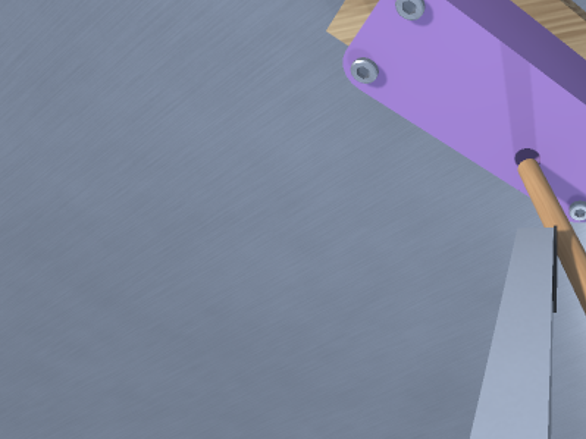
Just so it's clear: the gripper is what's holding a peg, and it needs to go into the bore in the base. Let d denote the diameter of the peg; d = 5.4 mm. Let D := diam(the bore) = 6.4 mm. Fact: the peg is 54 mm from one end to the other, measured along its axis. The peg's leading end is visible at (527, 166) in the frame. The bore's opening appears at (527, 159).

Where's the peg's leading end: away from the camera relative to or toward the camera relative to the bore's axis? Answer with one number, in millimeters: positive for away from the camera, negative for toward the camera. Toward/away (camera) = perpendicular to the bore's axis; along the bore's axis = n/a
+1.6
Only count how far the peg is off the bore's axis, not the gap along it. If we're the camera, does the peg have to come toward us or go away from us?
toward us
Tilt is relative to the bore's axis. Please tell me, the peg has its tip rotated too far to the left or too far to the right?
Too far to the left.
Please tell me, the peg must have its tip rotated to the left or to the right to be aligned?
To the right.
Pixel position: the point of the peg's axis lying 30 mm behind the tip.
(569, 249)
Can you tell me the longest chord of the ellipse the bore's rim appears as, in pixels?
26 px
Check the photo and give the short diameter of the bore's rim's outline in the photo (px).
21 px
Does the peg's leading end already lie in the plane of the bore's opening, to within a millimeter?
yes
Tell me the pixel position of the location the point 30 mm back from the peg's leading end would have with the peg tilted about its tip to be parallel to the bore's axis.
(519, 255)
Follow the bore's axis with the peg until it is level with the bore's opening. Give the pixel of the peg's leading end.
(527, 164)
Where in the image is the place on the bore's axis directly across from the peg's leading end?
(527, 161)
